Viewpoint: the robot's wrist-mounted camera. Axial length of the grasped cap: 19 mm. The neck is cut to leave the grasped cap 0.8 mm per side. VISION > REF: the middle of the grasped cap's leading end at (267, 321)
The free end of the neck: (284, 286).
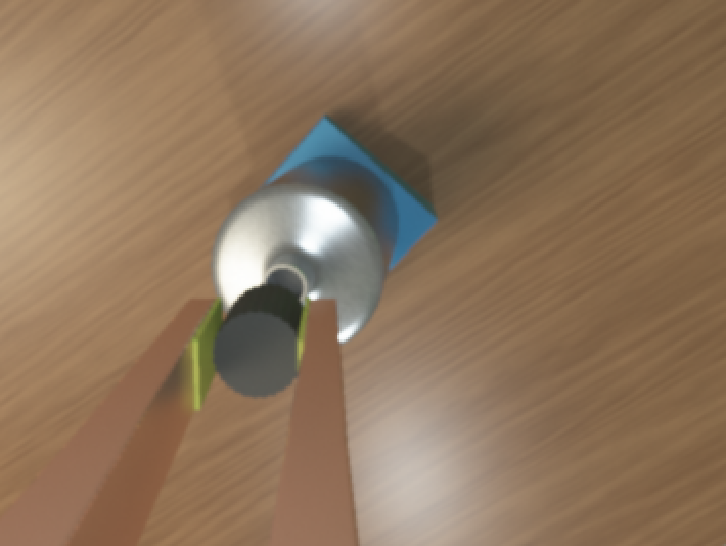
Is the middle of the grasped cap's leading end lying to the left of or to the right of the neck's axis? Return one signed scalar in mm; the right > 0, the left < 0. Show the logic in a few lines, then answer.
Leading end at (267, 321), neck at (284, 286)
Gap along the axis ≈ 31.0 mm
Pushed straight on, it lands at (295, 281)
Its miss has a component of 11.9 px to the right
Scale that way ≈ 3.65 px/mm
Offset = 11.9 / 3.65 = 3.3 mm
Answer: 3.3

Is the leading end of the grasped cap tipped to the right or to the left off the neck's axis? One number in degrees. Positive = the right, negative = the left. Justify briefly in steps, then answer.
Leading end at (267, 321)
10 mm back along its center line: (262, 338)
If it were straight, that would be at (256, 338)
The difference has a component of 6.1 px to the right
At about 4.59 px/mm, that's 6.1 / 4.59 = 1.3 mm
Its tail end leans asin(1.3 / 10) = 7° that way, so its leading end points to the left
Answer: -7

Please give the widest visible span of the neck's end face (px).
49 px

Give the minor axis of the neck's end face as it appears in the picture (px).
46 px

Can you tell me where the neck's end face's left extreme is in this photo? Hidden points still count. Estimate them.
(260, 285)

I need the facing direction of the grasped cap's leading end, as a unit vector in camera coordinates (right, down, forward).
[0.02, -0.15, 0.99]

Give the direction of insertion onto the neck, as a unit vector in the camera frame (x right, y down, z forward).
[0.16, -0.15, 0.98]

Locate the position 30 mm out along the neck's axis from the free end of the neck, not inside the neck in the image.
(255, 326)
